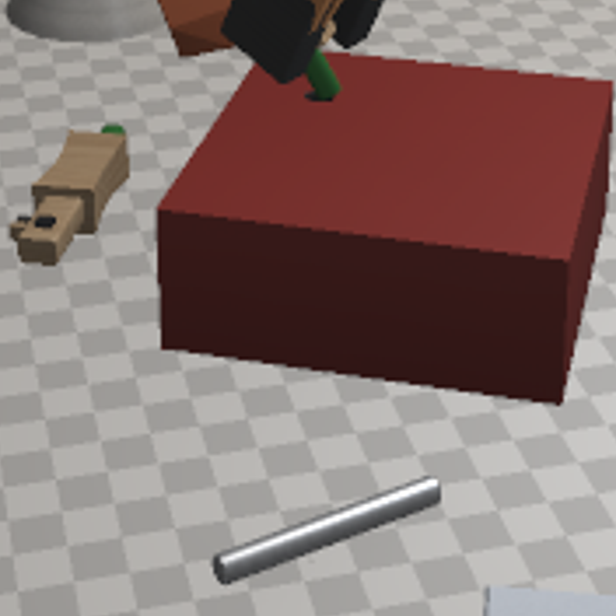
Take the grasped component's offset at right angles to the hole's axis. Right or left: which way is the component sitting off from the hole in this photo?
right
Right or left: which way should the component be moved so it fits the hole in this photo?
left
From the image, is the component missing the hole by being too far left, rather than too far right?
No
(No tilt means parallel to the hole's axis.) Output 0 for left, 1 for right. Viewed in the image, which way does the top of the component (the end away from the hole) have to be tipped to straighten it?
1
